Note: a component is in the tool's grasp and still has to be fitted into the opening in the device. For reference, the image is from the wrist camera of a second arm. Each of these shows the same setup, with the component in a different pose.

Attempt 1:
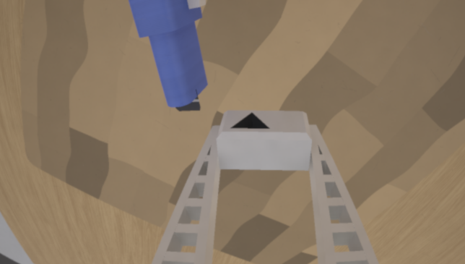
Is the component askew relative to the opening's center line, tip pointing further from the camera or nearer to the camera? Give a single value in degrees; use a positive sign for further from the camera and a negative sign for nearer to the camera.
-2
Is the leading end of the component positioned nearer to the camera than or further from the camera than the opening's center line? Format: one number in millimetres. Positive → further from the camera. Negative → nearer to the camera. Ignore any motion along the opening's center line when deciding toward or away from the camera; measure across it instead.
16
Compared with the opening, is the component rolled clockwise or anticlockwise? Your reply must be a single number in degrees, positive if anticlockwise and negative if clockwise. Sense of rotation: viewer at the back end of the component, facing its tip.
-11
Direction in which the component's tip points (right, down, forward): [0.13, 0.78, 0.61]

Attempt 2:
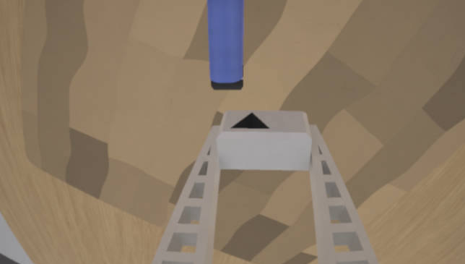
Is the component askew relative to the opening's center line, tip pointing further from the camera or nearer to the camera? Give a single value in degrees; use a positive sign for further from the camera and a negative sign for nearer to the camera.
0
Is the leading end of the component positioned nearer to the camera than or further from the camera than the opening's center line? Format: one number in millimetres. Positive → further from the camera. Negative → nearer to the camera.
5
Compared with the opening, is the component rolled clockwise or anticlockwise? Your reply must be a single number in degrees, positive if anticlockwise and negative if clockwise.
4
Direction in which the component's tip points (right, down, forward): [-0.03, 0.78, 0.63]

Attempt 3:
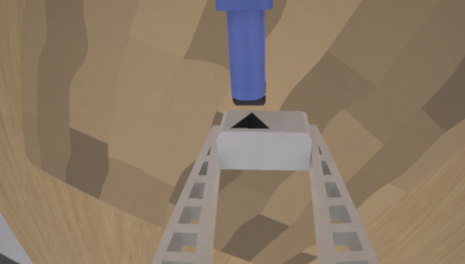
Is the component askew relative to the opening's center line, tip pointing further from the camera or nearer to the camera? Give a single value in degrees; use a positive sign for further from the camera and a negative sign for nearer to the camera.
0
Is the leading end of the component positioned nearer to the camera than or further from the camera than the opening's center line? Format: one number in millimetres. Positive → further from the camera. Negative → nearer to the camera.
0
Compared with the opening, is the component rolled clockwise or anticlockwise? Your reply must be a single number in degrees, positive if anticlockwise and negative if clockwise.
0
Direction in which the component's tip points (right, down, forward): [0.02, 0.78, 0.63]

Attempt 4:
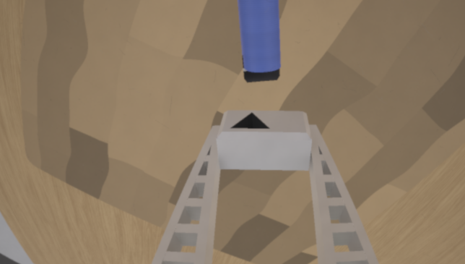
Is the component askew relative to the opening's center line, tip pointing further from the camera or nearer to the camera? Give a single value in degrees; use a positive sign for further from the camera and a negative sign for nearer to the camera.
0
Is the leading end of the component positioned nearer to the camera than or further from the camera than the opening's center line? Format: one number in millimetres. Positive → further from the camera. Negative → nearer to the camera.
-4
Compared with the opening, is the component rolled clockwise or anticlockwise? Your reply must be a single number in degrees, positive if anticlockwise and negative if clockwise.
8
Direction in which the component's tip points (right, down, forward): [0.06, 0.78, 0.62]

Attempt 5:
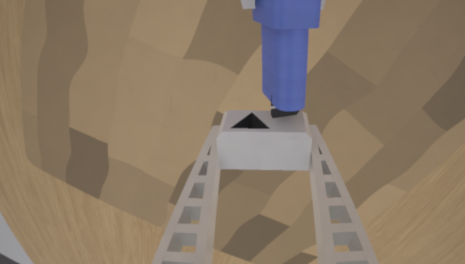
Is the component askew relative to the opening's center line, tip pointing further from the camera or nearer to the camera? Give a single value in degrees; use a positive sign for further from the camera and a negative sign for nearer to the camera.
-2
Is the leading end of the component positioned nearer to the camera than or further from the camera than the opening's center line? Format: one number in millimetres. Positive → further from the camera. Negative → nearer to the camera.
5
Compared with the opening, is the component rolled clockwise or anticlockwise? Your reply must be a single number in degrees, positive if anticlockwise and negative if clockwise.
19
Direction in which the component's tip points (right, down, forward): [0.02, 0.80, 0.60]

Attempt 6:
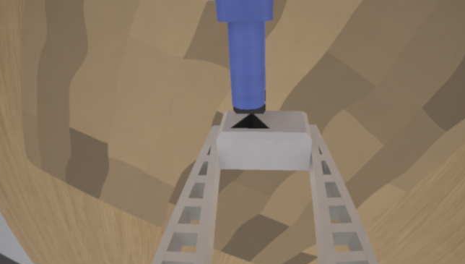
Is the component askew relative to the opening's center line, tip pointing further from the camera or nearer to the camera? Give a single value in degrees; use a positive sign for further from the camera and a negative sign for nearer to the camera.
0
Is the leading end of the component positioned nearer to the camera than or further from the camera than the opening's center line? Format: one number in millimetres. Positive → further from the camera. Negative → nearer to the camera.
0
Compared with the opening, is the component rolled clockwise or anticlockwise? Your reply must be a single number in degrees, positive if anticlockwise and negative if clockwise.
0
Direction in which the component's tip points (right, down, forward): [0.02, 0.78, 0.62]

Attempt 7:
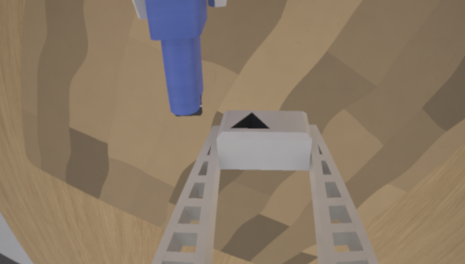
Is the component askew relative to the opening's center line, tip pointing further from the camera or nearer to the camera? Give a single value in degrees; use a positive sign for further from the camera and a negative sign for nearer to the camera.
6
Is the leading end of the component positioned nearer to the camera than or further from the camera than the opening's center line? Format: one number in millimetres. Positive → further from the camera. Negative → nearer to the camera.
10
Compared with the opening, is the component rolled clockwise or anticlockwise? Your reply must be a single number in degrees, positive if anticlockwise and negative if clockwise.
6
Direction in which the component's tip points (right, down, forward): [-0.03, 0.72, 0.69]
